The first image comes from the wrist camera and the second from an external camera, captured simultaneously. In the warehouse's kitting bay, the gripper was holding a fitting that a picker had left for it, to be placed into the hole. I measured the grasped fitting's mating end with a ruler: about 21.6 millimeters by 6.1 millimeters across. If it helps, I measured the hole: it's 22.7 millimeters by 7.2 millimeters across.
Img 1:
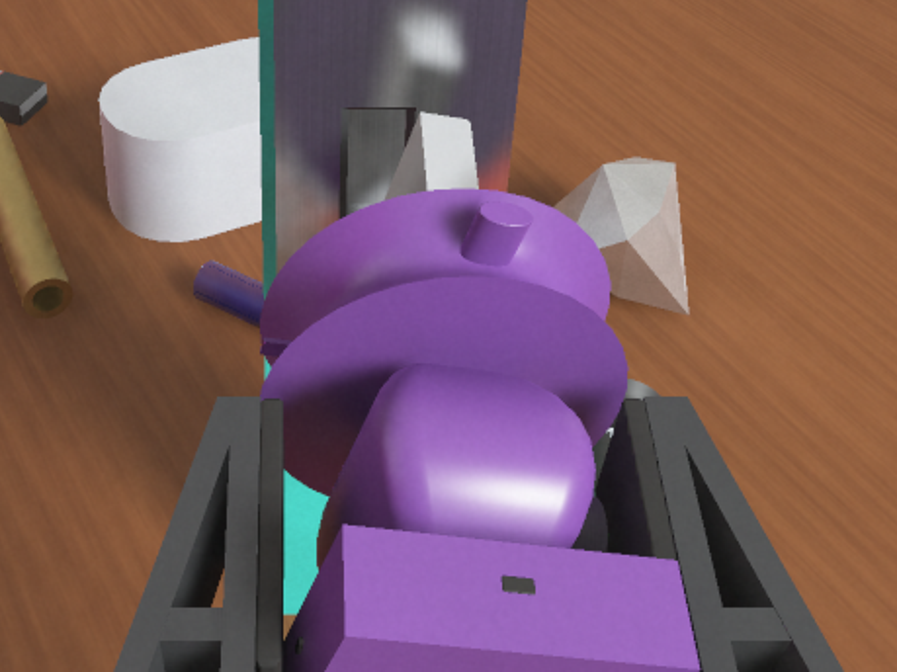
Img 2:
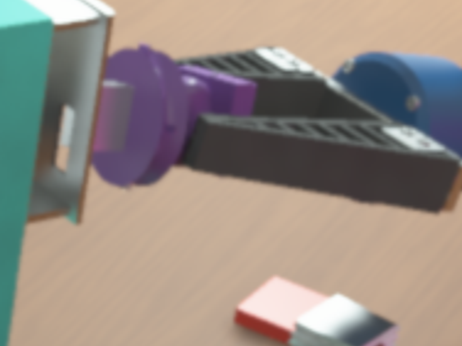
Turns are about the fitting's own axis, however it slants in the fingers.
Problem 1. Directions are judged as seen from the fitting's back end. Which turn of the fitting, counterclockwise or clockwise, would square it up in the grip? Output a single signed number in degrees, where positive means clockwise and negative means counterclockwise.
-13

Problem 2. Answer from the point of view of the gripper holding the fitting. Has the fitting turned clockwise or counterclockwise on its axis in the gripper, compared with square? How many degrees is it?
13° clockwise
